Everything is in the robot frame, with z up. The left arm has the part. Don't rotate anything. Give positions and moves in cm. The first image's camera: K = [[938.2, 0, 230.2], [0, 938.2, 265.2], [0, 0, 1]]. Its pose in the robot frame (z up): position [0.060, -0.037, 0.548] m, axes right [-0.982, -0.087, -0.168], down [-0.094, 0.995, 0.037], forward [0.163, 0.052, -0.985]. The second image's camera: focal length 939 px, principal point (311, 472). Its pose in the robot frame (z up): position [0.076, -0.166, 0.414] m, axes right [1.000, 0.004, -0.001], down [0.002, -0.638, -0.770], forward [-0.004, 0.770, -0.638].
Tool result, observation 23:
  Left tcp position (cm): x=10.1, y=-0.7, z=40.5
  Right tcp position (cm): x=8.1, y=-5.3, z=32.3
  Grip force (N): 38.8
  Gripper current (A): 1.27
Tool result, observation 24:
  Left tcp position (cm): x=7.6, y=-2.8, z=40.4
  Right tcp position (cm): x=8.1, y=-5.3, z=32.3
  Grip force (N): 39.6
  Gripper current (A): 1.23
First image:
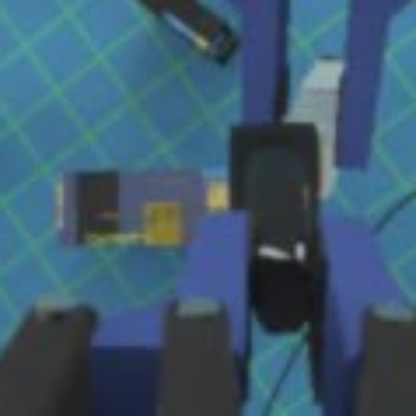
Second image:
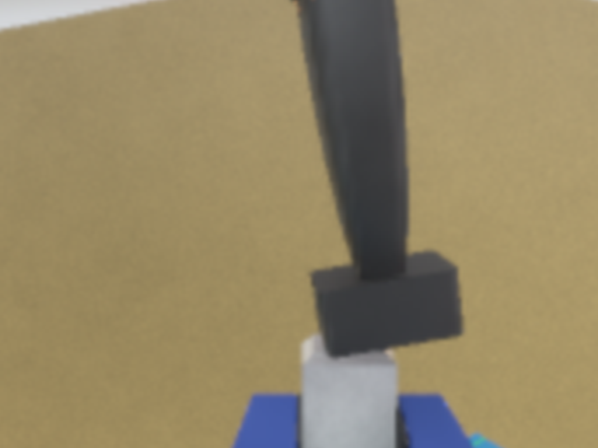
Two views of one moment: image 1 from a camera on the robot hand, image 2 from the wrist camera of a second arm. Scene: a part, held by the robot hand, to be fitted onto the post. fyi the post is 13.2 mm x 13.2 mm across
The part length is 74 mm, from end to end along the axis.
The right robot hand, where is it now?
x=8.1, y=-5.3, z=32.3
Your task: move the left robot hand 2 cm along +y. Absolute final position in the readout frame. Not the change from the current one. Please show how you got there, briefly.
Now at x=7.6, y=-2.8, z=40.4
Move by x=0.0, y=2.0, z=0.0
x: 7.6 + 0.0 = 7.6
y: -2.8 + 2.0 = -0.8
z: 40.4 + 0.0 = 40.4
Answer: x=7.6, y=-0.8, z=40.4
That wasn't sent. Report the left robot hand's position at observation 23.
x=10.1, y=-0.7, z=40.5
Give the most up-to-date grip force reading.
39.6 N
